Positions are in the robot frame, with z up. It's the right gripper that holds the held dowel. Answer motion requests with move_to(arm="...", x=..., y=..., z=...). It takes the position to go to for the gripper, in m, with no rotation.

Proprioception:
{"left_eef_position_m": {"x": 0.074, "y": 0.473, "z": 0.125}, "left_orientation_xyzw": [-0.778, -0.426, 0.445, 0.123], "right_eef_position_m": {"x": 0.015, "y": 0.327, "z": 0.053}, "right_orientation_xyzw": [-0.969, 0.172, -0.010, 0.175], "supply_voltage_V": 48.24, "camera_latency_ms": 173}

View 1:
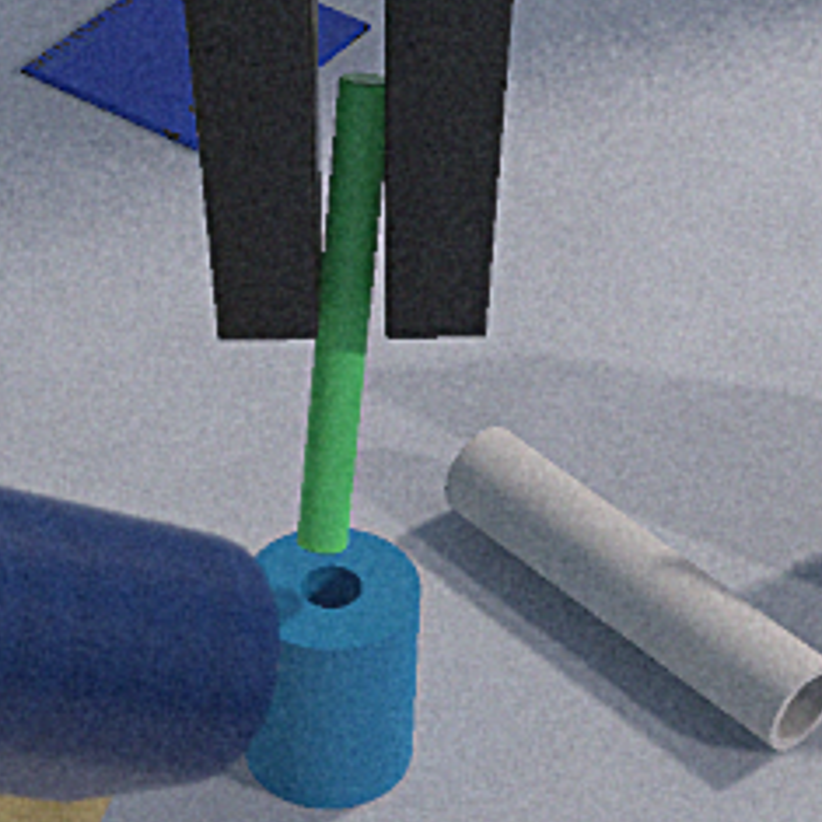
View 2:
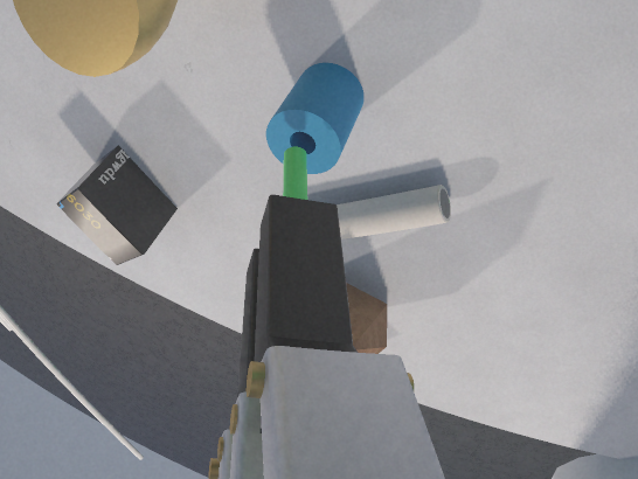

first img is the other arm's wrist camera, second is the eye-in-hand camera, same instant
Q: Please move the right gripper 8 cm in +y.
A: move_to(arm="right", x=0.015, y=0.407, z=0.053)
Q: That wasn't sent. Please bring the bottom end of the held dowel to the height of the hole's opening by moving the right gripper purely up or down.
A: move_to(arm="right", x=0.015, y=0.327, z=0.047)
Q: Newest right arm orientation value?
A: [-0.969, 0.172, -0.010, 0.175]
